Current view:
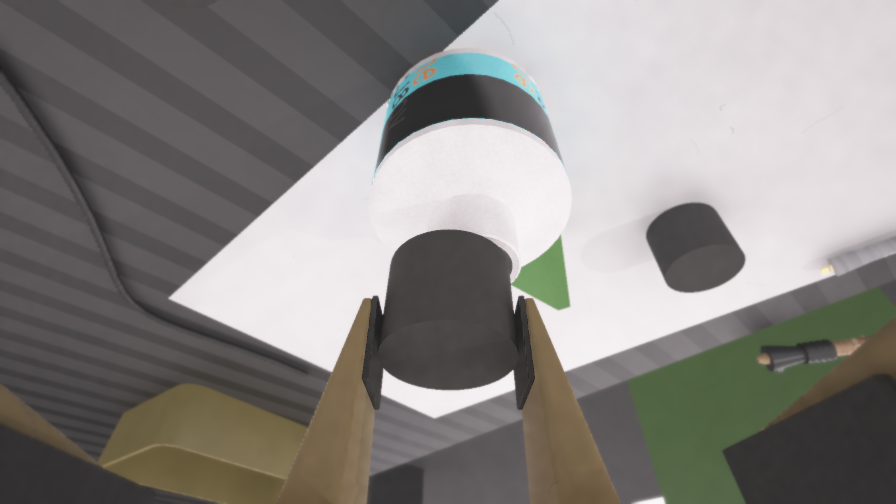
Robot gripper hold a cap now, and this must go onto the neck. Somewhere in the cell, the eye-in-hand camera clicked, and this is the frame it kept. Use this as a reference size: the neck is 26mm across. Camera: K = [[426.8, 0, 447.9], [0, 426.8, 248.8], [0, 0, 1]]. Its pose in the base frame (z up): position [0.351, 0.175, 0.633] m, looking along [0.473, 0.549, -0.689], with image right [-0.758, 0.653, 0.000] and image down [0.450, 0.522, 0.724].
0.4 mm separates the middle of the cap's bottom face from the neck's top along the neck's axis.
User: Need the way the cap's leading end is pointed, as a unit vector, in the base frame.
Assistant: [-0.01, 0.01, -1.00]
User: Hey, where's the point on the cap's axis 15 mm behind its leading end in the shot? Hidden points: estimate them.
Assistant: x=448, y=318
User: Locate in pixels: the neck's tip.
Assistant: x=472, y=268
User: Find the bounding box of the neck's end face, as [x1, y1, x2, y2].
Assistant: [425, 235, 519, 297]
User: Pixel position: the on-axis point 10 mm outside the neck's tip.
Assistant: x=473, y=299
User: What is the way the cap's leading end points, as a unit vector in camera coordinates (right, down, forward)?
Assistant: [0.01, -0.73, 0.69]
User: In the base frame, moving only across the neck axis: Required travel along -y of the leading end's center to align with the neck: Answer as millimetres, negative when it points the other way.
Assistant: -3.7
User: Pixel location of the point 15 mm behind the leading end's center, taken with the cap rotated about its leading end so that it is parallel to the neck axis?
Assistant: x=449, y=318
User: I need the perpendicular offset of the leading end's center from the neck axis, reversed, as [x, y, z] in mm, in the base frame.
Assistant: [-4.9, 3.7, 0.0]
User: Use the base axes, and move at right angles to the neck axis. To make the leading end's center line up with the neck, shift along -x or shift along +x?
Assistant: -x
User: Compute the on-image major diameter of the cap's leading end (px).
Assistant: 118
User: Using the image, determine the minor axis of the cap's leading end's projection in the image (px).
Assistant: 77
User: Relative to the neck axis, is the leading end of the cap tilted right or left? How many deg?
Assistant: 1° right
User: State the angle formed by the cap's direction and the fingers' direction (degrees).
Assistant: 4
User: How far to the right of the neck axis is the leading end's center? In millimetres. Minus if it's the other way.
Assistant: -6.1
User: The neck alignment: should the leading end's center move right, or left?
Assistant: Right
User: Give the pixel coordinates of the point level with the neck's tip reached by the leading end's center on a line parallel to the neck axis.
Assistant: x=449, y=269
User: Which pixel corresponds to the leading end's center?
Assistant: x=449, y=270
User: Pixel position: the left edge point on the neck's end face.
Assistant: x=425, y=270
